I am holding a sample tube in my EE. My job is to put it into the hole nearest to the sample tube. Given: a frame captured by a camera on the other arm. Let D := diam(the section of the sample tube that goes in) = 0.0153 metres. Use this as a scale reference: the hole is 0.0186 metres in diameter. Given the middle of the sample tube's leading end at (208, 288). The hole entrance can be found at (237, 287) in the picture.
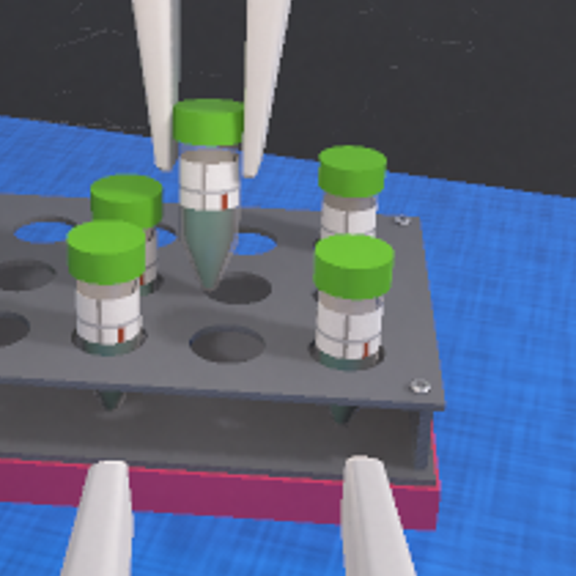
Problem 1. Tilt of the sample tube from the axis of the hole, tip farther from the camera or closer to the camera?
closer

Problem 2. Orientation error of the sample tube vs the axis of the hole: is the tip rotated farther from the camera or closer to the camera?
closer

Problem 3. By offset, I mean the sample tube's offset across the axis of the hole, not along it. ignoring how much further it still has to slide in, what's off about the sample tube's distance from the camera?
it's too close

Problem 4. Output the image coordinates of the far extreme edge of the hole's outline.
(237, 271)

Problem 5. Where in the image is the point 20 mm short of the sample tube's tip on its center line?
(209, 215)

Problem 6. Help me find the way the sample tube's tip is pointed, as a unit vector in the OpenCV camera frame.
[-0.02, 0.94, 0.33]

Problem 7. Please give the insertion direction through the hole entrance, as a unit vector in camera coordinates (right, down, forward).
[-0.03, 0.89, 0.46]

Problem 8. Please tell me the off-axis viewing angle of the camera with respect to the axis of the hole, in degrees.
62

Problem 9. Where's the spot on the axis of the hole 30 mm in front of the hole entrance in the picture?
(239, 183)

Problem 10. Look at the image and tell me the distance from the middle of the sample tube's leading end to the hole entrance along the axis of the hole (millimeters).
1.8

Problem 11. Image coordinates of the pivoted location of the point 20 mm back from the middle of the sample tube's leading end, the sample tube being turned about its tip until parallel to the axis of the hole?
(209, 219)

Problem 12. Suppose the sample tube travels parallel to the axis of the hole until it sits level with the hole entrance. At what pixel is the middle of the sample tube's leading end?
(208, 294)
